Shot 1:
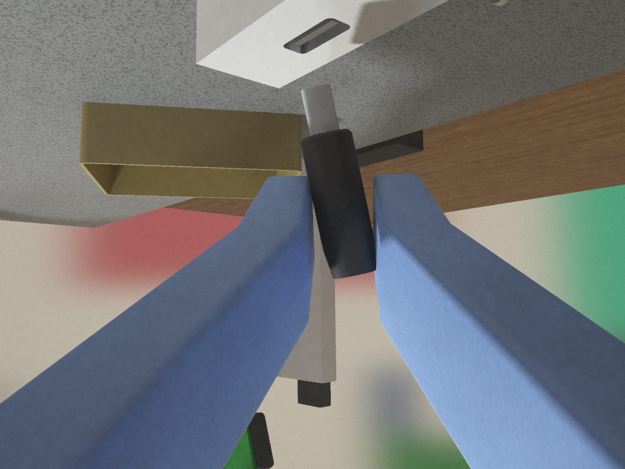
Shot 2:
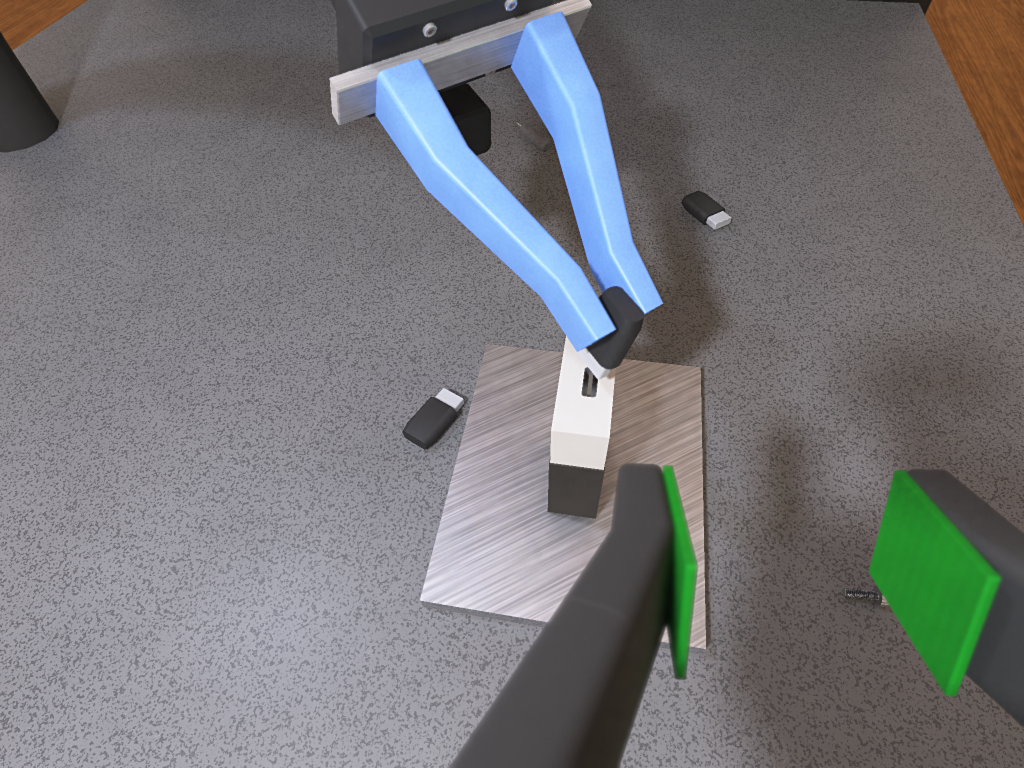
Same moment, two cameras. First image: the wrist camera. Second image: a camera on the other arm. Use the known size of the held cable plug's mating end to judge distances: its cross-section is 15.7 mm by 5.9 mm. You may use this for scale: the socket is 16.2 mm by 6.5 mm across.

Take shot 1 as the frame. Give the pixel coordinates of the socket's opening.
(315, 37)
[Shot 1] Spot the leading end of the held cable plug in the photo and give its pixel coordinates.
(316, 94)
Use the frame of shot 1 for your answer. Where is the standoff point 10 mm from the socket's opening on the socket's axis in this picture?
(316, 82)
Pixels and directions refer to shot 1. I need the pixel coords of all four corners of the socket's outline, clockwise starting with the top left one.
(280, 46), (329, 16), (353, 26), (303, 54)
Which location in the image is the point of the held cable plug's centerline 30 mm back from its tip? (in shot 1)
(346, 234)
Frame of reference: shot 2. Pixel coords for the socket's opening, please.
(590, 382)
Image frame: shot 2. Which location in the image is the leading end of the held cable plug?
(592, 364)
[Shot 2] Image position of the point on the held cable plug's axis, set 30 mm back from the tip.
(617, 317)
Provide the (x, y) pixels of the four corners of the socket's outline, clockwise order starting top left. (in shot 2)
(584, 366), (599, 368), (596, 397), (581, 396)
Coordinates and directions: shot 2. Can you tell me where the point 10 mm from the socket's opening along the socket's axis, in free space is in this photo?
(592, 367)
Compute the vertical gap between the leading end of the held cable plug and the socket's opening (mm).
12.6 mm
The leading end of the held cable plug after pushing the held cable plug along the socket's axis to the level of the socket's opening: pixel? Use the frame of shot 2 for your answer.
(590, 382)
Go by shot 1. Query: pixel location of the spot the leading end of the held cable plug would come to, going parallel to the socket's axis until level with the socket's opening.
(315, 37)
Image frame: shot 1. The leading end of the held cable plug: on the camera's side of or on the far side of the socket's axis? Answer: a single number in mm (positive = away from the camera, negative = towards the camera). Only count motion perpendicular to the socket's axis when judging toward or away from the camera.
0.0
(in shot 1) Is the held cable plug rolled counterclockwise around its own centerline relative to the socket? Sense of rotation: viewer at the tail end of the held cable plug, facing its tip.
yes
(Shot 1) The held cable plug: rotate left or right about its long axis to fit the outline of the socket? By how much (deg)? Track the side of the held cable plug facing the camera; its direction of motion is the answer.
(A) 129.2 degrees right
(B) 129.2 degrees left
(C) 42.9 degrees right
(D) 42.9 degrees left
C
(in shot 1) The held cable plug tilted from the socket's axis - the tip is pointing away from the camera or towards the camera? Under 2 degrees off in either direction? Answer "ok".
towards
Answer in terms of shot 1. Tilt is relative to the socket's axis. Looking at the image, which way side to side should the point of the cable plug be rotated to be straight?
Right
